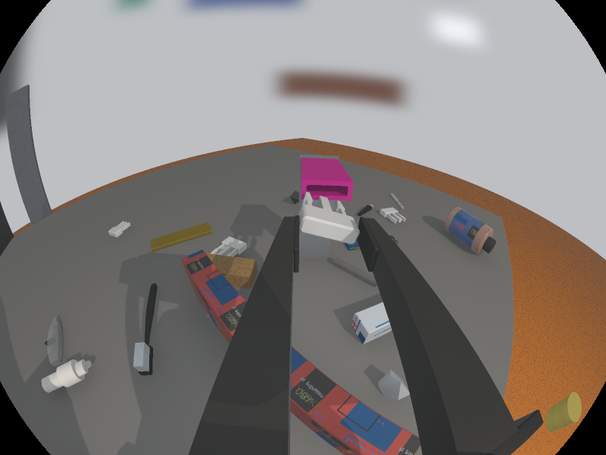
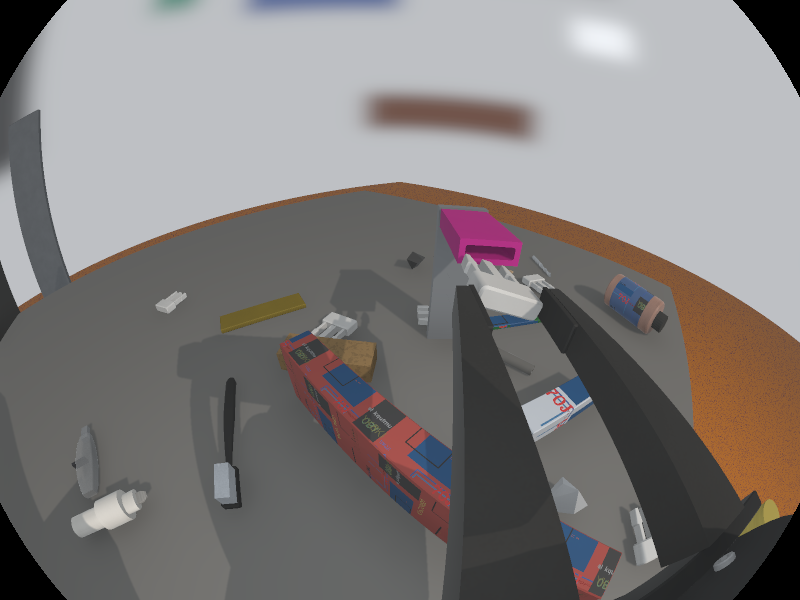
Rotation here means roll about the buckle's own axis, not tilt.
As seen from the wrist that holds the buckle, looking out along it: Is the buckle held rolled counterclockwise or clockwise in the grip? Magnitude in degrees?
clockwise, 15.3 degrees
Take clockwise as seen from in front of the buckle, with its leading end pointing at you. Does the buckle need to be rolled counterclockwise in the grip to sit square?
no
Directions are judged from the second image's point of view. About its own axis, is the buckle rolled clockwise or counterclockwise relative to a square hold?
clockwise
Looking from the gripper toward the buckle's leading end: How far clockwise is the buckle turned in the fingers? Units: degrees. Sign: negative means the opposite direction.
15.3
